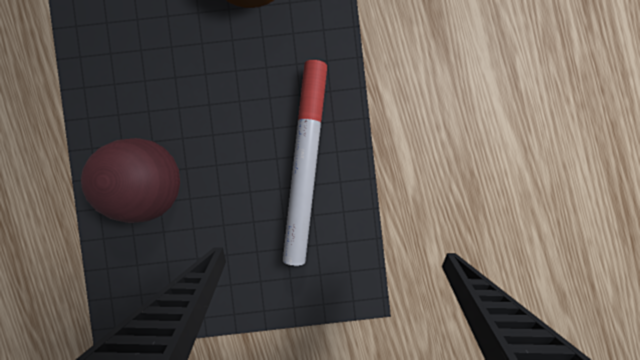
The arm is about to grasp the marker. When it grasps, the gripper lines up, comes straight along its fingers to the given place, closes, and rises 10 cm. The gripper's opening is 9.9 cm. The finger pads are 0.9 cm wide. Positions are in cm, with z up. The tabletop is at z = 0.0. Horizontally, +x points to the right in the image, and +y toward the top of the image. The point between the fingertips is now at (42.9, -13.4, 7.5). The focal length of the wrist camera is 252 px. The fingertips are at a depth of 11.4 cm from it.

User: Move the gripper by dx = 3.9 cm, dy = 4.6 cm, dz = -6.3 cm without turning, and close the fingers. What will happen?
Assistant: A finger hits the marker on the way in.

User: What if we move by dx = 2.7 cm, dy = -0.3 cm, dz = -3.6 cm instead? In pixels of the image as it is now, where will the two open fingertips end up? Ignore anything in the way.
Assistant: (292, 240) and (458, 244)

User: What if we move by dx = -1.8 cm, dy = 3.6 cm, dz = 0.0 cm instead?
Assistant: (182, 174) and (403, 179)
